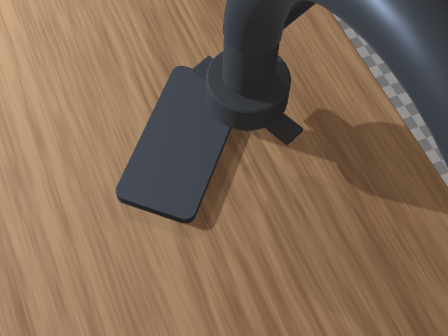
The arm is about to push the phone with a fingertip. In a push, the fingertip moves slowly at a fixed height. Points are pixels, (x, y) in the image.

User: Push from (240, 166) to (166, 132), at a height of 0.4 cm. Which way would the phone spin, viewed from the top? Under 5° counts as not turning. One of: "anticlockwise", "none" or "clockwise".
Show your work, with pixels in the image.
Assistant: In the image, it goes mostly left.
The center of mass is at (183, 139).
The push's line passes through the center of mass.
Pushing left, through the center of mass, slides it with almost no turn.
Answer: none
